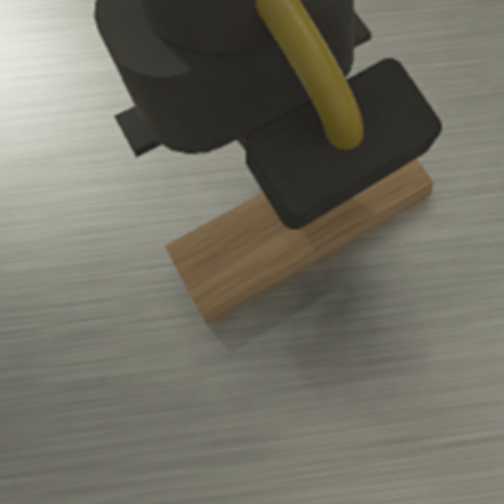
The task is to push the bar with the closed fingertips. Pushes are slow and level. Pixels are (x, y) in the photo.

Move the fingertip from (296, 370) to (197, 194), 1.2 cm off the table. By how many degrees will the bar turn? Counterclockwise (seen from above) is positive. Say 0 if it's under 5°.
-43
